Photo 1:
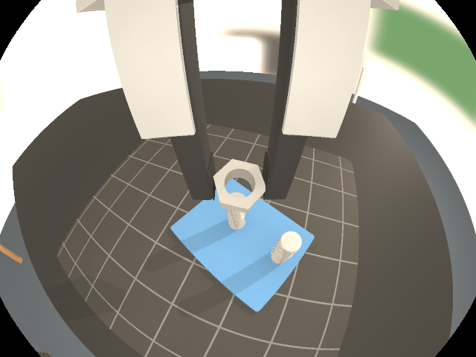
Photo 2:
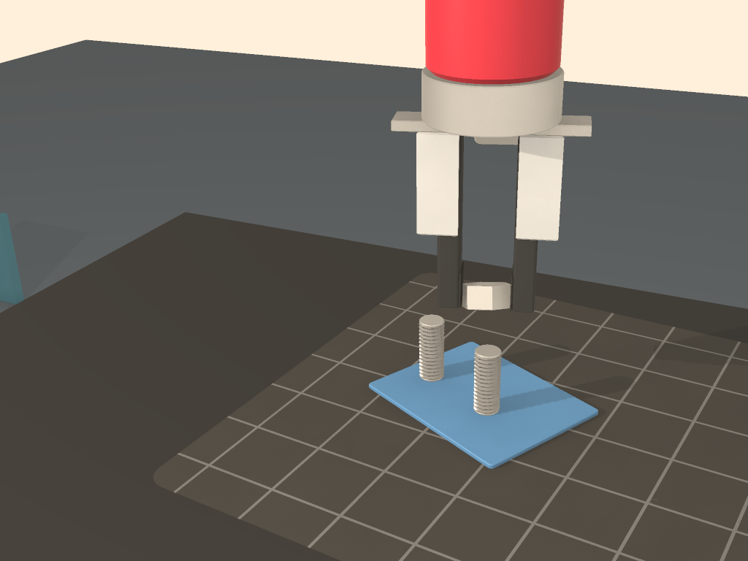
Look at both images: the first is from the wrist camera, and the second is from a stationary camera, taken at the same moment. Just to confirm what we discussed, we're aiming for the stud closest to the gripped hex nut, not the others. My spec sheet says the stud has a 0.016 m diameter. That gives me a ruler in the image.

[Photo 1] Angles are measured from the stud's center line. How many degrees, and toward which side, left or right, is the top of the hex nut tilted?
3 degrees, right
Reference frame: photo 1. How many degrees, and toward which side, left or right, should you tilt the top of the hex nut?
3 degrees, left
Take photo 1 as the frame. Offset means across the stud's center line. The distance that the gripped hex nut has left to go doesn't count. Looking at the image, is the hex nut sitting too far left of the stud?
No
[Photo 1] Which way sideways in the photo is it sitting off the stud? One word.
right
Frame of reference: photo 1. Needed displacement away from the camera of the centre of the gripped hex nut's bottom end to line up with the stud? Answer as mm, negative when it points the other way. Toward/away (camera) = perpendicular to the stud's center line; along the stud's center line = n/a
8
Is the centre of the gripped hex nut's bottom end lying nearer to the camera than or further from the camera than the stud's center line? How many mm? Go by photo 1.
nearer, 8 mm
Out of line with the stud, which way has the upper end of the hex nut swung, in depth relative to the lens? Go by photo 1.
Toward the lens
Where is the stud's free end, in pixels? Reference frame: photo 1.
(235, 199)
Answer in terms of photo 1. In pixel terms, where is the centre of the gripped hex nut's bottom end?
(238, 190)
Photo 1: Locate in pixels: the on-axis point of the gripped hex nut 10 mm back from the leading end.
(239, 185)
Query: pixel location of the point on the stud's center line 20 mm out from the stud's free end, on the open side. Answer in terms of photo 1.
(235, 183)
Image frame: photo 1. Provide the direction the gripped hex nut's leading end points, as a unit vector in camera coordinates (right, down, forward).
[-0.05, 0.36, 0.93]
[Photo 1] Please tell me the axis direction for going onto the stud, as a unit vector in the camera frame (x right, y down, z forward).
[0.01, 0.65, 0.76]
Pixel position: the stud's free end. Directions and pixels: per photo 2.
(488, 350)
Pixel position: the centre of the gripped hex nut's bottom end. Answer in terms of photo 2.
(486, 307)
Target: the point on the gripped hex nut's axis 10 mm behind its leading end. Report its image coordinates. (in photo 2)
(486, 290)
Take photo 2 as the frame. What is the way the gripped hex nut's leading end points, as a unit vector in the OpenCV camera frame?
[0.02, 1.00, 0.09]
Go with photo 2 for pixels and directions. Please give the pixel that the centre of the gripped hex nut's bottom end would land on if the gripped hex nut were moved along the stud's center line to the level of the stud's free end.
(485, 343)
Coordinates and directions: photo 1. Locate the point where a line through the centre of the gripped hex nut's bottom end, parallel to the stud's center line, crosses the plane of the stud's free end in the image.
(238, 209)
